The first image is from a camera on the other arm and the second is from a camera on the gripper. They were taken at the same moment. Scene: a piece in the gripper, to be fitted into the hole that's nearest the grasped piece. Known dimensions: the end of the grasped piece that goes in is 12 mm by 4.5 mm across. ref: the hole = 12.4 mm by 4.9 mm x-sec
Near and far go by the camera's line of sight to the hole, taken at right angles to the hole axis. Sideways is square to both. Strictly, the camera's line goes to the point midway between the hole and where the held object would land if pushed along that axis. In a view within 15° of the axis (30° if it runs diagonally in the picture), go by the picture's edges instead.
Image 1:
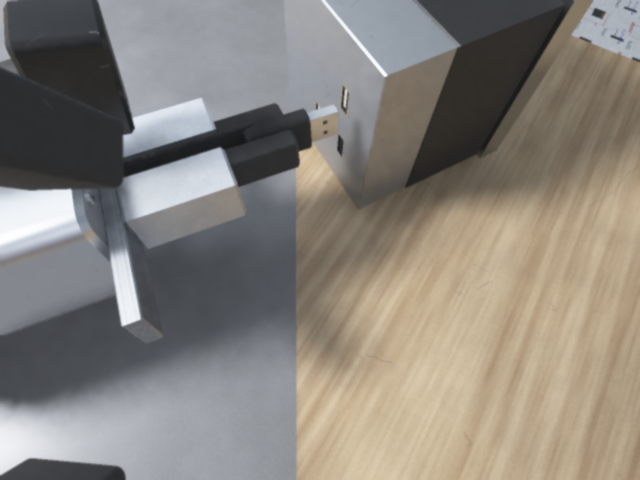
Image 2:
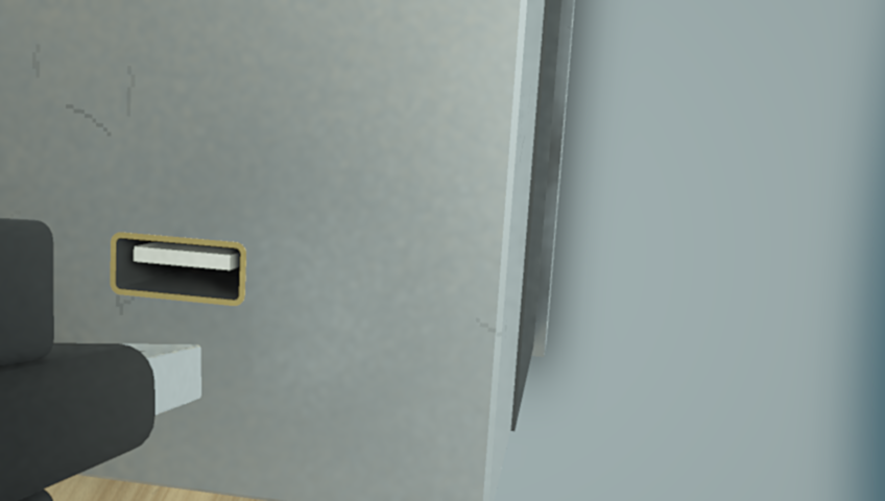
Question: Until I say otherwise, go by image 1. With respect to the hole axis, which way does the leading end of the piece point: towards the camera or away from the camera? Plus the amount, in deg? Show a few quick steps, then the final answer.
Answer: If it were straight, the piece would be seen about 68° from end-on
It's seen about 73° from end-on
Its tail end leans 73 - 68 = 5° away from the camera, so its leading end points towards the camera
So: 5 deg towards
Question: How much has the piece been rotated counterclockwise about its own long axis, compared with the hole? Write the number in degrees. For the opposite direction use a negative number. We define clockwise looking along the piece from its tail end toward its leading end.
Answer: 5
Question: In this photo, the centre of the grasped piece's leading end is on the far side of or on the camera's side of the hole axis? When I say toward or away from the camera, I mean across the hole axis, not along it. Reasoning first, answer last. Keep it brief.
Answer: Image 1: leading end at [336, 119], hole at [344, 100]
Image 2: leading end at [136, 370], hole at [177, 268]
Let g be the gap along the axis, d the offset away from image 1's camera, and s the offset downward in image 1
s ≈ 5.5 mm
In image 1 it looks 5.5 mm out along the axis: 0.92 g + 0.4 d - 0.01 s = 5.5
In image 2 it looks 7.3 mm across the axis (down is positive): -0.85 d + 0.53 s = 7.3
Solving: g = 8.3 mm, d = -5.2 mm
So: camera's side
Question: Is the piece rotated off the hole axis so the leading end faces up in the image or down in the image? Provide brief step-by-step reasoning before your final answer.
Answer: Leading end at [336, 119]
10 mm back along its center line: [312, 126]
If it were straight, that would be at [314, 128]
The difference has a component of 2.0 px up in the image
At about 2.64 px/mm, that's 2.0 / 2.64 = 0.8 mm
Its tail end leans asin(0.8 / 10) = 5° that way, so its leading end points down in the image
So: down
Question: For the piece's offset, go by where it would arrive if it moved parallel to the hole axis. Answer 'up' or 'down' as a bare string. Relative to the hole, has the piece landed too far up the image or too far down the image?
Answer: down
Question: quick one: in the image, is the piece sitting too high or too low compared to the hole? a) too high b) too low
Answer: b
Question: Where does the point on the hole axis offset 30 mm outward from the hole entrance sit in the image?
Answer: [278, 127]
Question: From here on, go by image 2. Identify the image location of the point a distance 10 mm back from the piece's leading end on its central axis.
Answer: [62, 389]
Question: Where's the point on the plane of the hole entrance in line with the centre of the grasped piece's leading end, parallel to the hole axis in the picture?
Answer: [181, 347]
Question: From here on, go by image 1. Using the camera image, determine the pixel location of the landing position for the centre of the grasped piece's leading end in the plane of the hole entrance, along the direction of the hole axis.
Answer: [354, 111]
